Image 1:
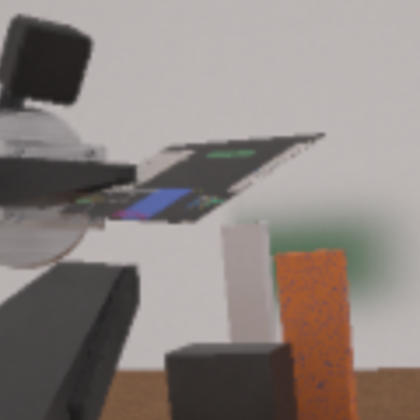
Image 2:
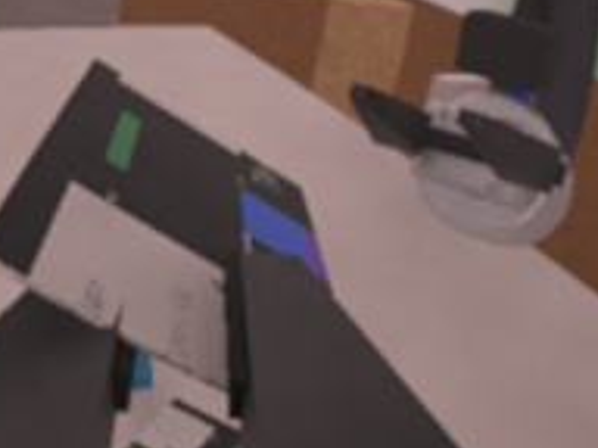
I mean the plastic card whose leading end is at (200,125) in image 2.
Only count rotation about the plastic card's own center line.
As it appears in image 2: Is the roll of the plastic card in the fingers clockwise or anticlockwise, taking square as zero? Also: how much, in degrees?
30.0° clockwise

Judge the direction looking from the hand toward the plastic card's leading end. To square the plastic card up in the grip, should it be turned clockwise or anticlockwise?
Anticlockwise

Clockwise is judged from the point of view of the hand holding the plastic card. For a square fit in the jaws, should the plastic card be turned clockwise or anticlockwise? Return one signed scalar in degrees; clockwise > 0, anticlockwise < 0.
-30.0

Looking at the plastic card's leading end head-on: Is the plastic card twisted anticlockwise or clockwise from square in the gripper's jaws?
Anticlockwise
